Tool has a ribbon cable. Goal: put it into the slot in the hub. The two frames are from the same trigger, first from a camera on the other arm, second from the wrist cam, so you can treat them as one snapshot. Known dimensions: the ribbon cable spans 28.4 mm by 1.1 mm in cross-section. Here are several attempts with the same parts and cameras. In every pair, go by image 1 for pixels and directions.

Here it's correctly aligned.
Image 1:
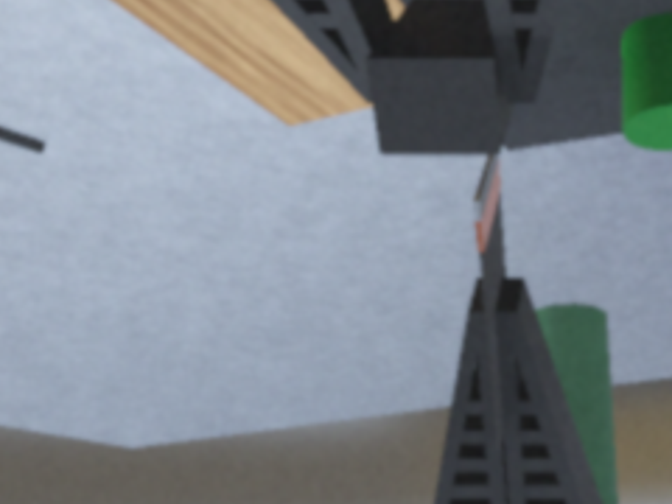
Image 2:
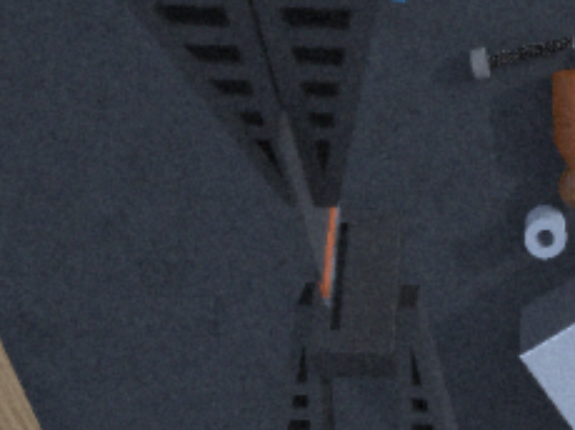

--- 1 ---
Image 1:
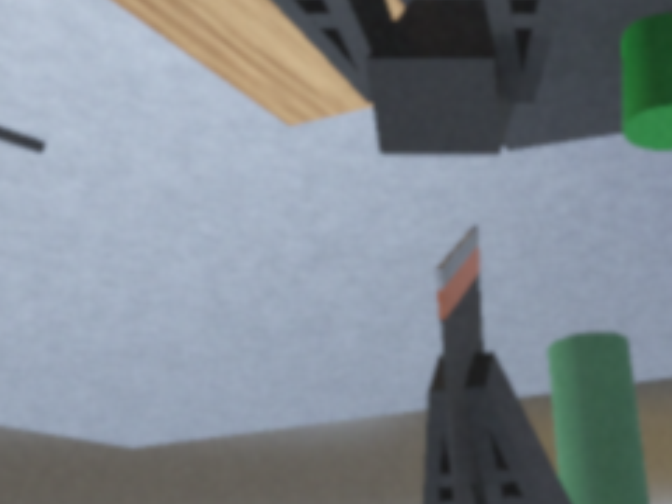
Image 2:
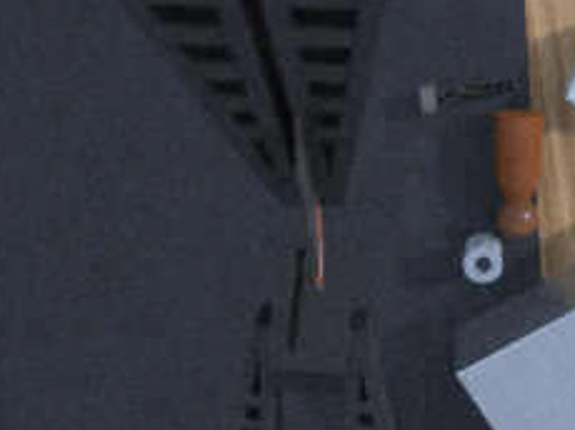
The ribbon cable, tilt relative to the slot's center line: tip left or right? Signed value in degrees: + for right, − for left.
2
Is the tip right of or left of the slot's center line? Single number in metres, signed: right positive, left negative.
-0.0067
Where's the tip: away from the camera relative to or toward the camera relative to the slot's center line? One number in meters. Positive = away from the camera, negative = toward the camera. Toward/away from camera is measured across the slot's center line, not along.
0.0037
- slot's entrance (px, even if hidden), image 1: [481, 112]
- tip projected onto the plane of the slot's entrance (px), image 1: [443, 107]

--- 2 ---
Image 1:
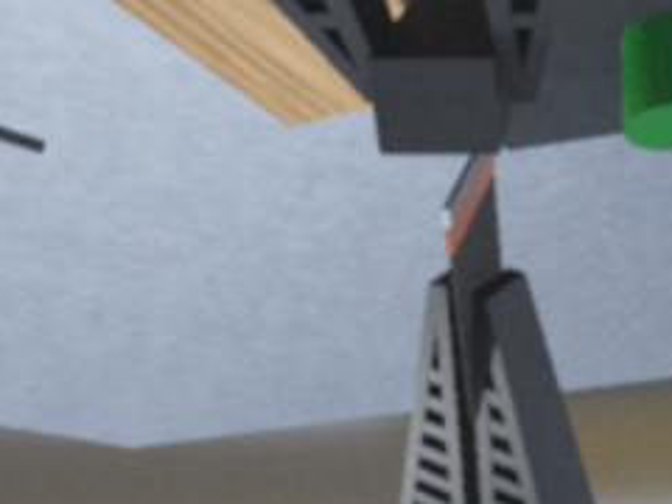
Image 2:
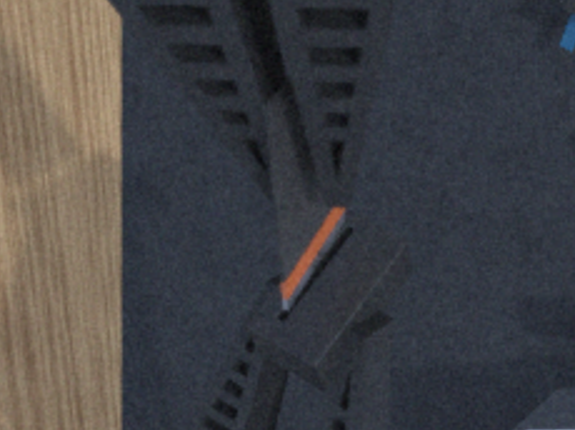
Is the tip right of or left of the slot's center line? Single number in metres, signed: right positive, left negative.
-0.0032
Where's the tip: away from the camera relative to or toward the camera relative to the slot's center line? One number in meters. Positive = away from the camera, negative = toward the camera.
-0.0015
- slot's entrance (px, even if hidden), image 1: [481, 112]
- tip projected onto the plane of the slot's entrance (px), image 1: [463, 116]

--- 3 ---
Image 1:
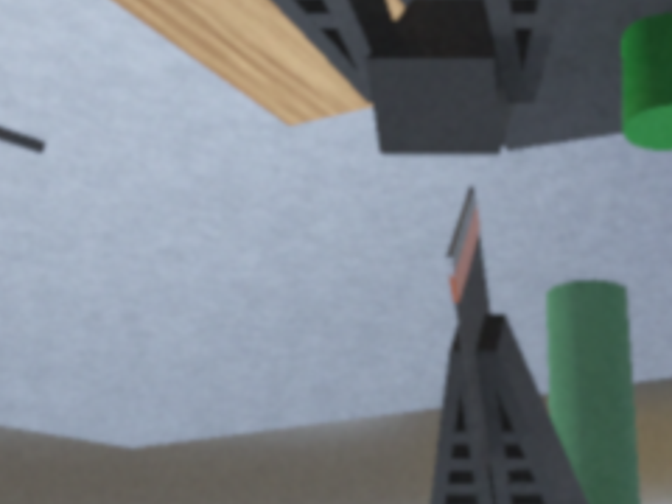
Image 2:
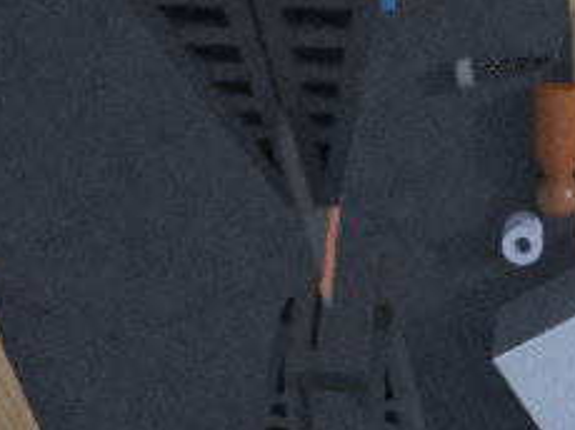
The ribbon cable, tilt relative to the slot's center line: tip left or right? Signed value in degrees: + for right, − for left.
-2
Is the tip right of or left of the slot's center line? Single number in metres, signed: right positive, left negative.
-0.0056
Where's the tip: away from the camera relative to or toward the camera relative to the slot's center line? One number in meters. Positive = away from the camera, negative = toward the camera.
0.0025
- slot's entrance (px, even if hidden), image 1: [481, 112]
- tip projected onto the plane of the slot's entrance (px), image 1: [449, 109]

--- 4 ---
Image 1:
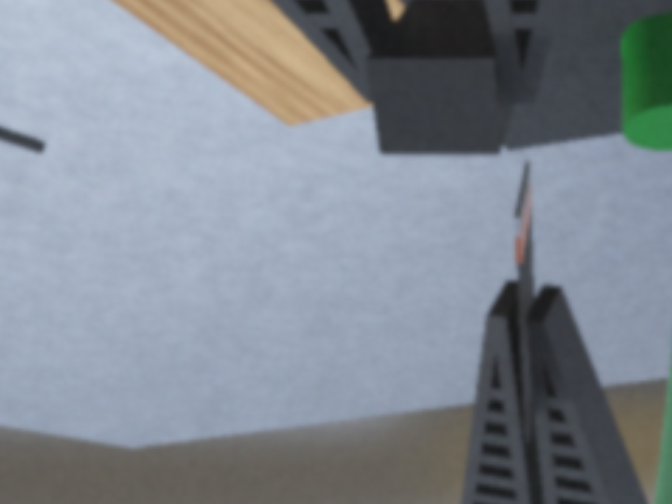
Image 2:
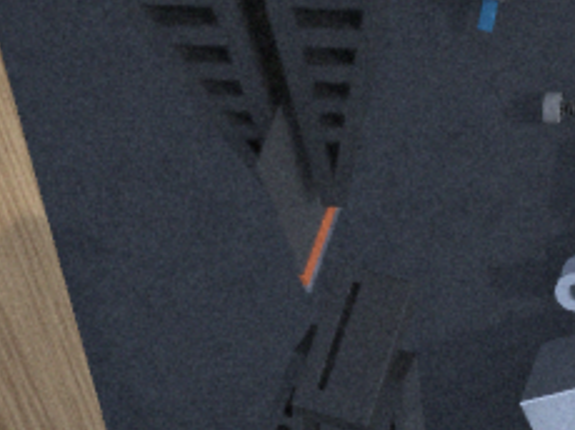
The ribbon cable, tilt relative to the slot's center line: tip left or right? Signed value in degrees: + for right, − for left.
1
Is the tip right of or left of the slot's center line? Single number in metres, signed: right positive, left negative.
0.0069
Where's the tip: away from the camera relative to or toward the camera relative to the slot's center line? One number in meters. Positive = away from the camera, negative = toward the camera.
0.0149
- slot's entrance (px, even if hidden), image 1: [481, 112]
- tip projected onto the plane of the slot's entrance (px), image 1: [516, 84]
